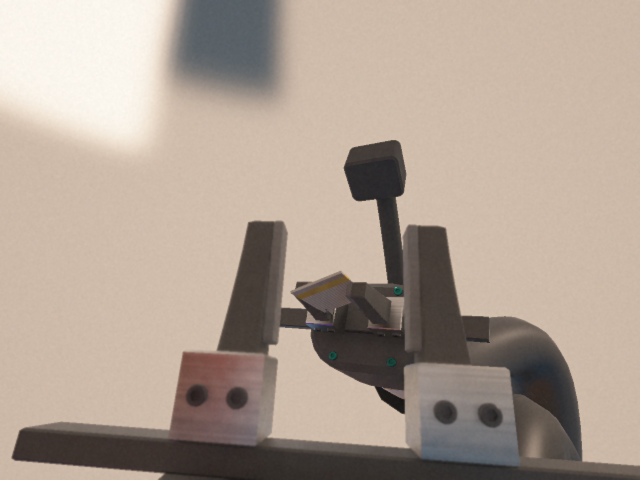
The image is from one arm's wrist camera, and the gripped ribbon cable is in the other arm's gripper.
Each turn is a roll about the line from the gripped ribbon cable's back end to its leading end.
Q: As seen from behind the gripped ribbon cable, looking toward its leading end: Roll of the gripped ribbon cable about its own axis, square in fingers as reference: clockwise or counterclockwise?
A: Clockwise
